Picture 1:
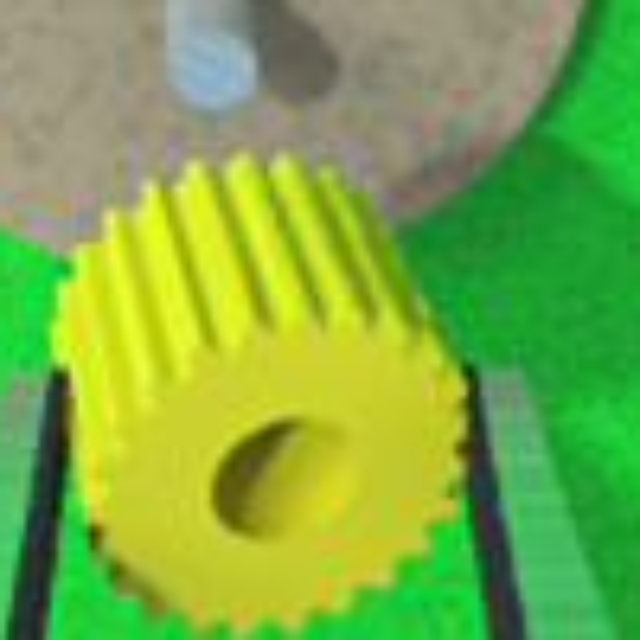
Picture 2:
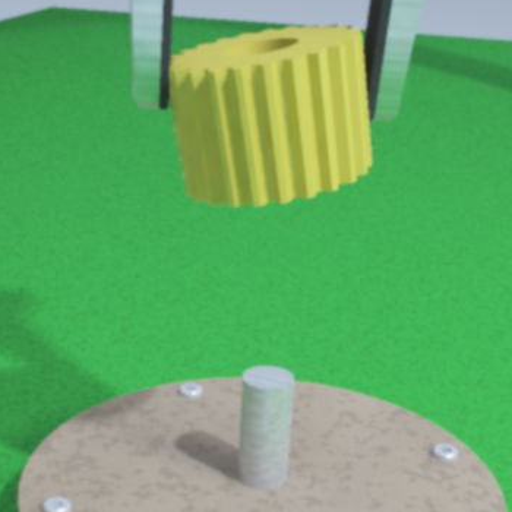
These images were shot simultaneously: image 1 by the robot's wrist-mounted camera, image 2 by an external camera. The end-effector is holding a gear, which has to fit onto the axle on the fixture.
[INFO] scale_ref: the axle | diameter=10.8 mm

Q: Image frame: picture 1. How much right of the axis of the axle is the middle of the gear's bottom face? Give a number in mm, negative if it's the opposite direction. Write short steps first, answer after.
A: Leading end at (227, 303), axle at (212, 70)
Gap along the axis ≈ 41.4 mm
Pushed straight on, it lands at (217, 72)
Its miss has a component of 4.5 px right
Scale that way ≈ 8.09 px/mm
Offset = 4.5 / 8.09 = 0.6 mm
=> 0.6

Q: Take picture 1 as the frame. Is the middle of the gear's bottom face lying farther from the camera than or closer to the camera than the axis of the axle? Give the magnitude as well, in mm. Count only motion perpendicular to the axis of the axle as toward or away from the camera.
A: Farther, 0.3 mm

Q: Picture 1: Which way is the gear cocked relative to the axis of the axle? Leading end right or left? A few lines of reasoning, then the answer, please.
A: Leading end at (227, 303)
20 mm back along its center line: (278, 458)
If it were straight, that would be at (235, 461)
The difference has a component of 44.0 px right
At about 11.46 px/mm, that's 44.0 / 11.46 = 3.8 mm
Its tail end leans asin(3.8 / 20) = 11° that way, so its leading end points left
=> Left
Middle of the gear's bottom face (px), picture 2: (277, 175)
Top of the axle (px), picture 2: (268, 377)
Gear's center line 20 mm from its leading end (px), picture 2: (262, 61)
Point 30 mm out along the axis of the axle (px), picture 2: (277, 235)
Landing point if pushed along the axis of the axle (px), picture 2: (265, 376)
